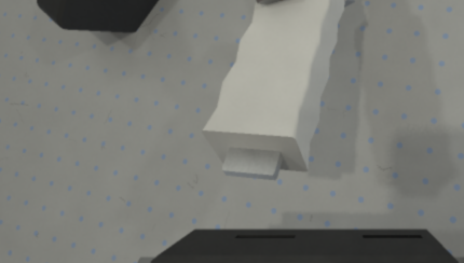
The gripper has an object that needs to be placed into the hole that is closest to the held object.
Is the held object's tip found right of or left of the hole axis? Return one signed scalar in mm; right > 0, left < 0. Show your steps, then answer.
Tip at (248, 175), hole at (265, 236)
Gap along the axis ≈ 14.0 mm
Pushed straight in, it lands at (247, 235)
Its miss has a component of 18.4 px left
Scale that way ≈ 4.27 px/mm
Offset = 18.4 / 4.27 = 4.3 mm
=> -4.3
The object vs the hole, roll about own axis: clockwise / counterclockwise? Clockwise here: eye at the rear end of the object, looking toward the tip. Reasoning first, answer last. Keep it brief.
Across its tip, its midline runs from (224, 173) to (273, 177)
Matched to the hole, that would run from (223, 170) to (274, 180)
So it's rolled about 11° clockwise
=> Clockwise
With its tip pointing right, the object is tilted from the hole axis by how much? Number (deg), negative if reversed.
-15
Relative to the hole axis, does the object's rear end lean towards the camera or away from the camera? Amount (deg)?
Away, 29°
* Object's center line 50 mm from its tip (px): (294, 30)
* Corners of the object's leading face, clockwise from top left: (222, 170), (272, 175), (275, 180), (226, 175)
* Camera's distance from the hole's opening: 11.2 cm
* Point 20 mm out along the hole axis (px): (267, 150)
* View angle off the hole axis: 77°
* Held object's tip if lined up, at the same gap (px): (266, 176)
